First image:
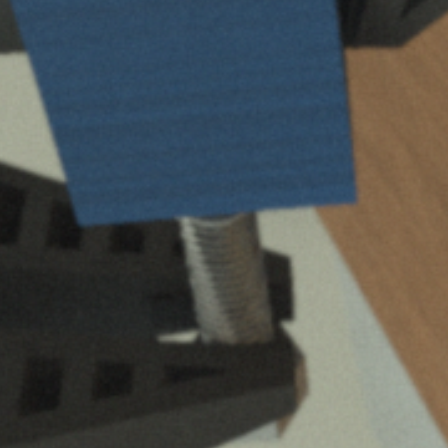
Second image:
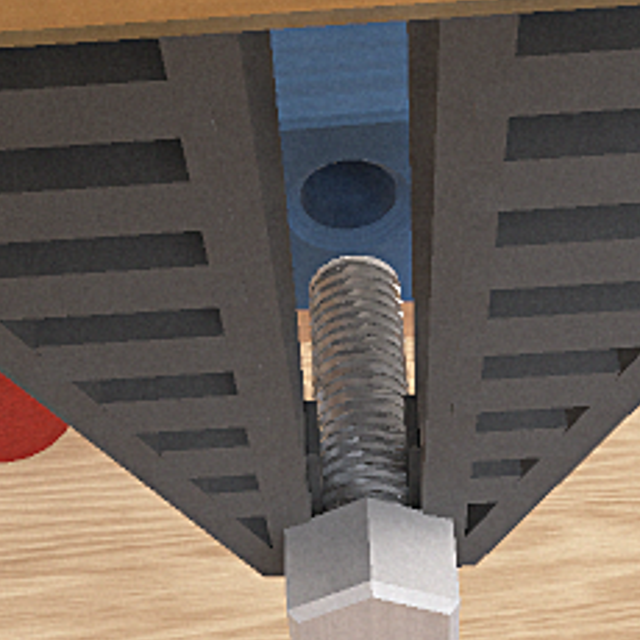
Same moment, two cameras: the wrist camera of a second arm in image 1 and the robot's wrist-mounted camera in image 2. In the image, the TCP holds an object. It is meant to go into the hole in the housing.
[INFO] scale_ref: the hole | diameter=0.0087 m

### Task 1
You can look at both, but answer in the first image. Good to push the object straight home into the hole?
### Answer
Yes. It's lined up and straight, so guide it straight in.
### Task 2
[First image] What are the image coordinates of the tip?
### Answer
x=214, y=194
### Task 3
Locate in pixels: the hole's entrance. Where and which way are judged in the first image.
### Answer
x=201, y=130
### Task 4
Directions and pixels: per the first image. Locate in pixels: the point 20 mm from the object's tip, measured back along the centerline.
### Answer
x=235, y=320
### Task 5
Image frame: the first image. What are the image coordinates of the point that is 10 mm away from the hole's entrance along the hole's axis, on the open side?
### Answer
x=216, y=203
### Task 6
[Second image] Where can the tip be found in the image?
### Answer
x=354, y=285
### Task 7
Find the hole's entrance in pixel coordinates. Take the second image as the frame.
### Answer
x=349, y=207
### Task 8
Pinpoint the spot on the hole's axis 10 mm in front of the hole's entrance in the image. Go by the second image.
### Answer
x=357, y=295
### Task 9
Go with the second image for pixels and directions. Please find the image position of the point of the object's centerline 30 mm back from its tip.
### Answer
x=371, y=585
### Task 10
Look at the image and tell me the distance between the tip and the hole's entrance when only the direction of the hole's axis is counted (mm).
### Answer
9 mm
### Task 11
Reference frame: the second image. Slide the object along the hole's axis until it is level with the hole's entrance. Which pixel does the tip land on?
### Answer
x=347, y=207
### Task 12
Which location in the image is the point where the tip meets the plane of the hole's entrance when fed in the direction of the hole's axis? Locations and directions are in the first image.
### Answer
x=201, y=128
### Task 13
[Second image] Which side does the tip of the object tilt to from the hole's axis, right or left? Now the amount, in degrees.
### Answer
right, 1°
